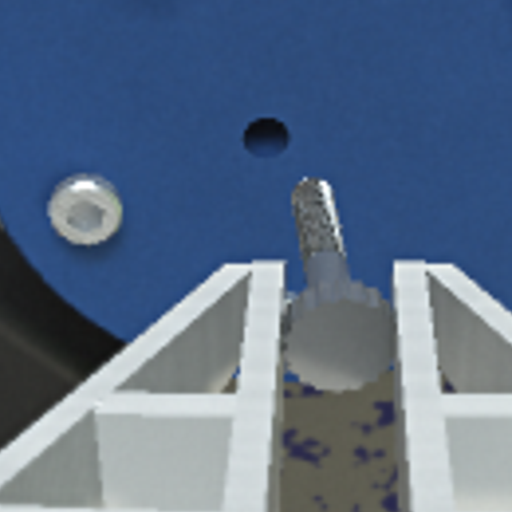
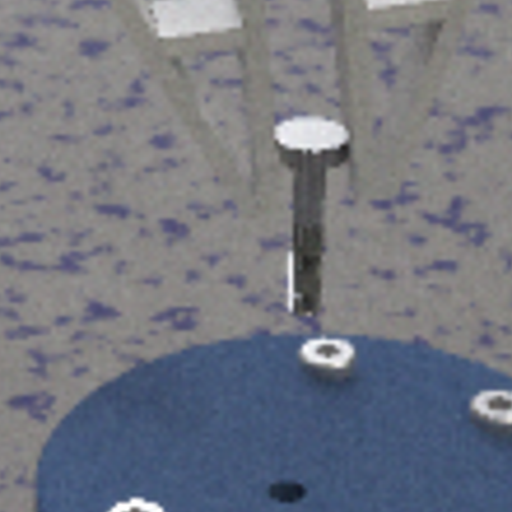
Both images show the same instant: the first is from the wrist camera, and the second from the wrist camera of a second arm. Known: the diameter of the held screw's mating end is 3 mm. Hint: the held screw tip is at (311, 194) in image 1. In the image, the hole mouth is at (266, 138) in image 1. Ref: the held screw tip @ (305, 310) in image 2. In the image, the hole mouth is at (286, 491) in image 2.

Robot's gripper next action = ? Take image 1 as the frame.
Shift the held screw 2.7 mm to the left and 4.4 mm further from the camera. Then push it straight in.
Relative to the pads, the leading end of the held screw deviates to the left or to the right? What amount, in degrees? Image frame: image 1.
Left, 6°
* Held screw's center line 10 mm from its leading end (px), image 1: (326, 270)
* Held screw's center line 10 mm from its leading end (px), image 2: (308, 217)
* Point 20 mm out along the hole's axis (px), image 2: (291, 312)
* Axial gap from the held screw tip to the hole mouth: 17.6 mm
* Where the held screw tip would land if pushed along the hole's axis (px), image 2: (301, 464)
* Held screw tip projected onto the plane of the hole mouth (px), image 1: (291, 85)
